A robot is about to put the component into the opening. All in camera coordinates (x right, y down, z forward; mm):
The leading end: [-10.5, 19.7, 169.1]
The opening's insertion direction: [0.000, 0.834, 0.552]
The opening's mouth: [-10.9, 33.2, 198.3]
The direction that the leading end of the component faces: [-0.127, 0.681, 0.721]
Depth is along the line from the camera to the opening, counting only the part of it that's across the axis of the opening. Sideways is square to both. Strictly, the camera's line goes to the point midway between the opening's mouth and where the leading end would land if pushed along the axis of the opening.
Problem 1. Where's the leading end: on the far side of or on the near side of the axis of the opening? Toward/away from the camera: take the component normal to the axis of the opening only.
near side

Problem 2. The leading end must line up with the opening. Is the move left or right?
right

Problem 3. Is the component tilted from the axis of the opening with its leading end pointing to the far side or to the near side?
far side

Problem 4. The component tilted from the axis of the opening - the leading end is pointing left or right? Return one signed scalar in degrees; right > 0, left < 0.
-6
